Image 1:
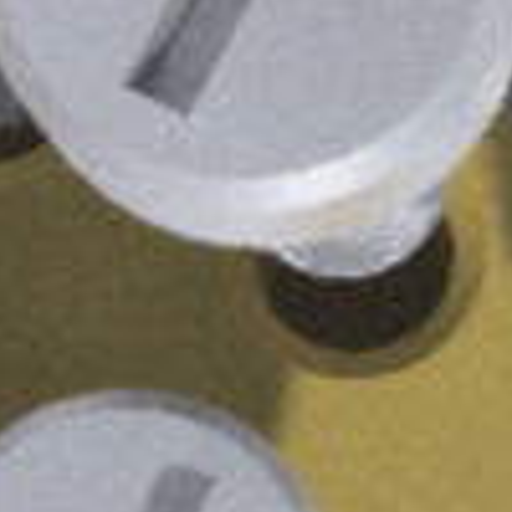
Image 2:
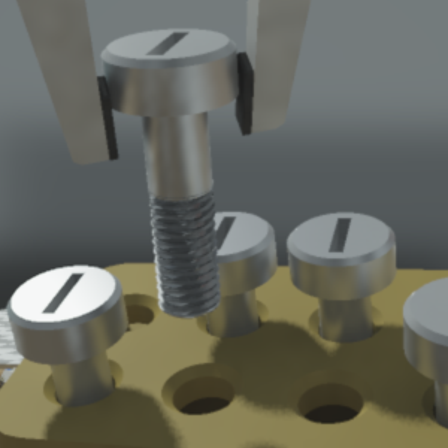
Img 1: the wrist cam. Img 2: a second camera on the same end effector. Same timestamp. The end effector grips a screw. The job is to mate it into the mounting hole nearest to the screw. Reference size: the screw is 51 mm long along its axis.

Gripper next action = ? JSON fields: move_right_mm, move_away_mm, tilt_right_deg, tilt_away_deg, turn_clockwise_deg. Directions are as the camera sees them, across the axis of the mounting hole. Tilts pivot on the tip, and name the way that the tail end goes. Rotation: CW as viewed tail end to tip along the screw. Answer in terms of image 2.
{"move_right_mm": -0.2, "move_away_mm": 0.3, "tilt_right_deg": -3, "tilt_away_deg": 0, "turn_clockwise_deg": 0}
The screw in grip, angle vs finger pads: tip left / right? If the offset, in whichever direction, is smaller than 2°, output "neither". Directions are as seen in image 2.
left
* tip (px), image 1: (343, 176)
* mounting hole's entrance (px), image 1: (352, 246)
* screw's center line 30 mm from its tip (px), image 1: (292, 52)
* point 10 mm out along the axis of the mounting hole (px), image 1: (349, 216)
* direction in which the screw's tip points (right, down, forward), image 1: [0.01, 0.16, 0.99]
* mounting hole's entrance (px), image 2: (202, 387)
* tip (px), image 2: (190, 303)
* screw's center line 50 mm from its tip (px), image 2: (168, 47)
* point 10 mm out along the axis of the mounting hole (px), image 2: (196, 347)
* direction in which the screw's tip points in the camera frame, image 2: [0.04, 0.91, 0.41]
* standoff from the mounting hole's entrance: 20.3 mm
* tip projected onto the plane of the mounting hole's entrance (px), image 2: (203, 388)
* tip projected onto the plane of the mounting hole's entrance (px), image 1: (350, 240)
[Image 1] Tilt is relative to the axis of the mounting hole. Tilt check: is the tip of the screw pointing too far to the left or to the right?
right
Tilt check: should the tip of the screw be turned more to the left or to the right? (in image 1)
left
